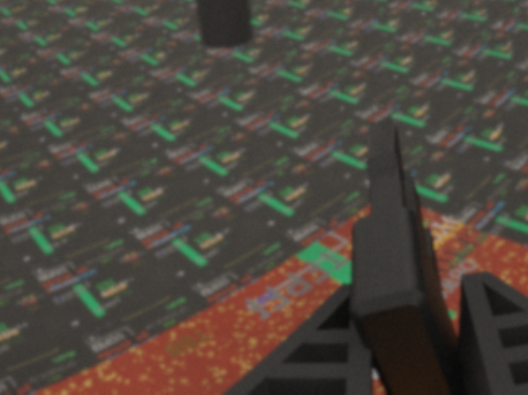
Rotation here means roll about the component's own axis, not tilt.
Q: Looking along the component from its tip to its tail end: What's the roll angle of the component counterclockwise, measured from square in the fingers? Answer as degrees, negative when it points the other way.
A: -13.7
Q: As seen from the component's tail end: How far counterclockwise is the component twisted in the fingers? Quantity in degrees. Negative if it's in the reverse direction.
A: 13.7
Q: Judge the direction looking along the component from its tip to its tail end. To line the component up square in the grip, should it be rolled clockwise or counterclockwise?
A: Counterclockwise
